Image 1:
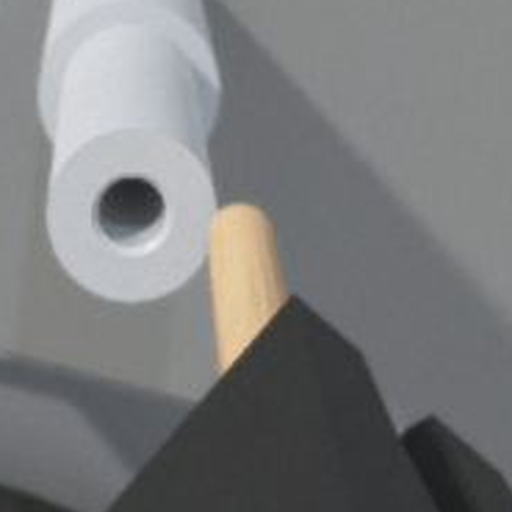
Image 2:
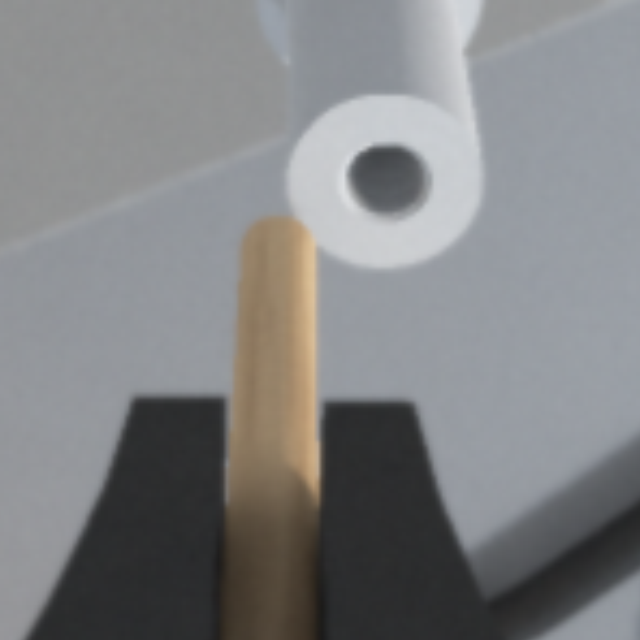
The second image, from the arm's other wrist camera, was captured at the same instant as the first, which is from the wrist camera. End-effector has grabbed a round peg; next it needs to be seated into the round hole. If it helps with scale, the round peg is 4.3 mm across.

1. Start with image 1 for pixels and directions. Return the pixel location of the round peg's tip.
[240, 237]
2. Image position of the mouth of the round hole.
[132, 214]
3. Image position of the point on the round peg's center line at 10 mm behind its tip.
[250, 310]
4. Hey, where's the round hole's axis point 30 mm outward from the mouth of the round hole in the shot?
[137, 457]
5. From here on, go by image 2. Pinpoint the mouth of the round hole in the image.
[385, 182]
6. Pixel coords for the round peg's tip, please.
[278, 248]
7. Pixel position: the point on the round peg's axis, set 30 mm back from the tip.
[270, 543]
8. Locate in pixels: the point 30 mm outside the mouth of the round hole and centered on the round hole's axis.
[411, 484]
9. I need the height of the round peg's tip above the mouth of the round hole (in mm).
1.2 mm
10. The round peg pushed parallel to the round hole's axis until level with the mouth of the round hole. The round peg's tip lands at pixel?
[278, 238]
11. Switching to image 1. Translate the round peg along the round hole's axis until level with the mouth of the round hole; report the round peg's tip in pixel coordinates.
[238, 230]
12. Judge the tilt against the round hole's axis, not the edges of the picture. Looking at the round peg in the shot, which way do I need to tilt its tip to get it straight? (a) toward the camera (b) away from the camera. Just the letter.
b
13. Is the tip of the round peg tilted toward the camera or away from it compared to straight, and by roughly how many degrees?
Toward the camera, 2°
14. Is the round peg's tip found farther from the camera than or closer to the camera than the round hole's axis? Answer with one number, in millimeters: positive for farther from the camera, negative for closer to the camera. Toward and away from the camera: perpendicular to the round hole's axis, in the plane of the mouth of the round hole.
1.9
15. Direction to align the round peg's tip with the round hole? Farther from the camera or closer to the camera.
closer
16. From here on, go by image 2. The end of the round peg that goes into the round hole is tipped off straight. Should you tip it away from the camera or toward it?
toward
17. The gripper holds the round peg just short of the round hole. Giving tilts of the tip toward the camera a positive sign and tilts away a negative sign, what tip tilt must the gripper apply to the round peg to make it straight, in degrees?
+2°
